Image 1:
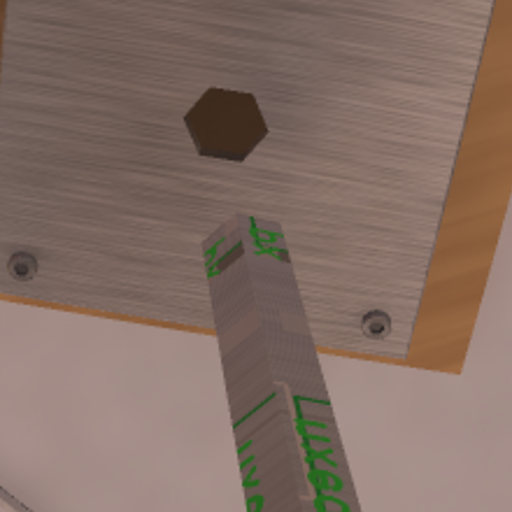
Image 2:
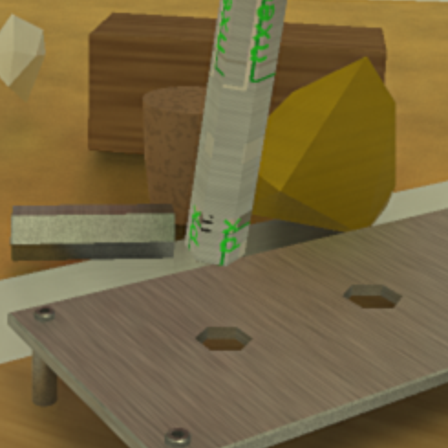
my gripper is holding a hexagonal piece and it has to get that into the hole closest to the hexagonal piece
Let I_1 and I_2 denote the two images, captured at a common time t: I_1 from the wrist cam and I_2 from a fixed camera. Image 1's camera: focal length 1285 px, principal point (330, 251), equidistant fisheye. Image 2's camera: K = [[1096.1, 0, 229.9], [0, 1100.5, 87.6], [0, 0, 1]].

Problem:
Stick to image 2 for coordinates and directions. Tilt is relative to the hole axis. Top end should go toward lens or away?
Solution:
away
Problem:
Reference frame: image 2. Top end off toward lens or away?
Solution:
toward
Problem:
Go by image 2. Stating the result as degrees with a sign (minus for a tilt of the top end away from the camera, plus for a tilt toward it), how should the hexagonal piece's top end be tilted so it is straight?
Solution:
-8°
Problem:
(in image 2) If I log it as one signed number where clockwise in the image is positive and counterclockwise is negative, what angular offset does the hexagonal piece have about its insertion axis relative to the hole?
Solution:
9°
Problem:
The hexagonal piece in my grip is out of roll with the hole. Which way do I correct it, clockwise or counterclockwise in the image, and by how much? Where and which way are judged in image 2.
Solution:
Counterclockwise, by 9°.
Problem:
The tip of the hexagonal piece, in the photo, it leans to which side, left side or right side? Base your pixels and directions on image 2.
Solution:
left
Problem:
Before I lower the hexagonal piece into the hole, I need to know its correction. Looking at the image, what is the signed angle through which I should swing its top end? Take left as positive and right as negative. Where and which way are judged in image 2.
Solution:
6°
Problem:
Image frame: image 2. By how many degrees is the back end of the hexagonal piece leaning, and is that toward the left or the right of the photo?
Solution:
6°, toward the right.
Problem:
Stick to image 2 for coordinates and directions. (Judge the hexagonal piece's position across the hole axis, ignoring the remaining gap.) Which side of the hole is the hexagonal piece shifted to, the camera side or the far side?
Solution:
The camera side, 7.7 mm.
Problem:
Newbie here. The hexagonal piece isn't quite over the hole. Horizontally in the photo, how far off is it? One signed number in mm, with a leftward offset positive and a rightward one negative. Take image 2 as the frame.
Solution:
+2.4 mm
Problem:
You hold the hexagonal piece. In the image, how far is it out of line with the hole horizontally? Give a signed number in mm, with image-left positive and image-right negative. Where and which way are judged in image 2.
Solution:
+2.4 mm
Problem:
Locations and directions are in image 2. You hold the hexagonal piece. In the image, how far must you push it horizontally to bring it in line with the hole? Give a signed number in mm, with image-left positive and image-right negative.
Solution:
-2.4 mm
